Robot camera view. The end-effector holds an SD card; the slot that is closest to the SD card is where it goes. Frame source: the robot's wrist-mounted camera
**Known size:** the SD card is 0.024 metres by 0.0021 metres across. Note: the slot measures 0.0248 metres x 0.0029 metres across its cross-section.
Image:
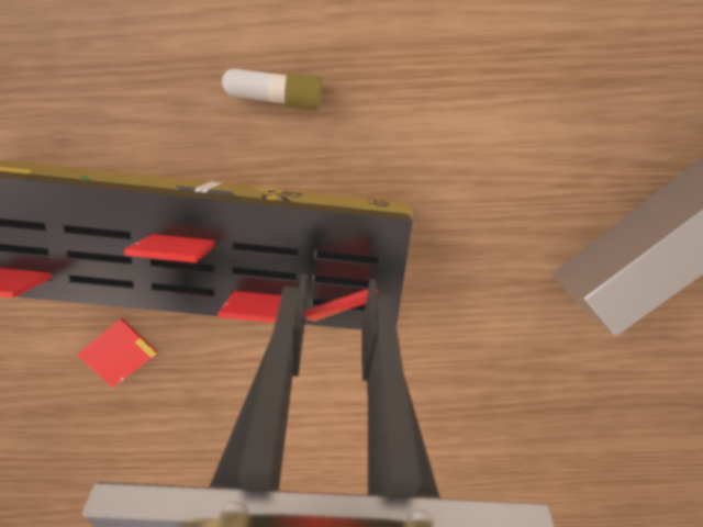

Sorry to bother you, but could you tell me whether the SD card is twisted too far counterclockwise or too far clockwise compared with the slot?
Counterclockwise
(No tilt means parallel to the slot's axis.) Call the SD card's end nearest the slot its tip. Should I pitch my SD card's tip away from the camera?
No.
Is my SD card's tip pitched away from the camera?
Yes.
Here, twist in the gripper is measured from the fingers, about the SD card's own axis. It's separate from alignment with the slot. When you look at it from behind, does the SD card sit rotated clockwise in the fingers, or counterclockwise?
counterclockwise
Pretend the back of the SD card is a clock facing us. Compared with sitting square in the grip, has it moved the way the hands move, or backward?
It has moved backward, 23°.
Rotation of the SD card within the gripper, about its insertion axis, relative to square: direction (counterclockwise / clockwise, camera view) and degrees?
counterclockwise, 23°
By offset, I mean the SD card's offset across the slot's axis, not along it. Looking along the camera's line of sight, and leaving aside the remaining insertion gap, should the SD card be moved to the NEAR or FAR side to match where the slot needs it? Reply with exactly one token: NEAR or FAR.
FAR
